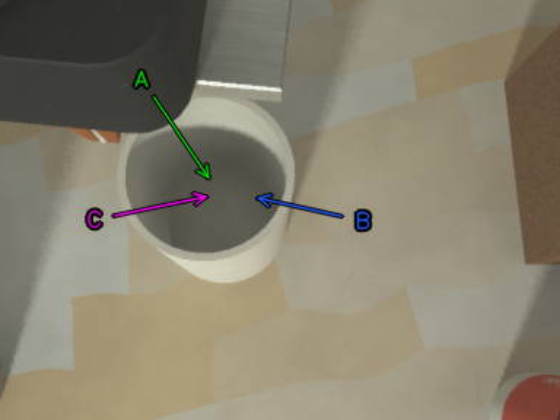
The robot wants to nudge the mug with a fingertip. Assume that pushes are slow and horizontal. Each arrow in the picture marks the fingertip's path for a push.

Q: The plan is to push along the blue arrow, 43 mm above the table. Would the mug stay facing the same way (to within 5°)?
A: Yes

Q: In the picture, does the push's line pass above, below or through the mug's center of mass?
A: Through it

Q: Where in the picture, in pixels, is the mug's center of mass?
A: [221, 194]

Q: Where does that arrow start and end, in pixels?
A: From [341, 216] to [258, 198]
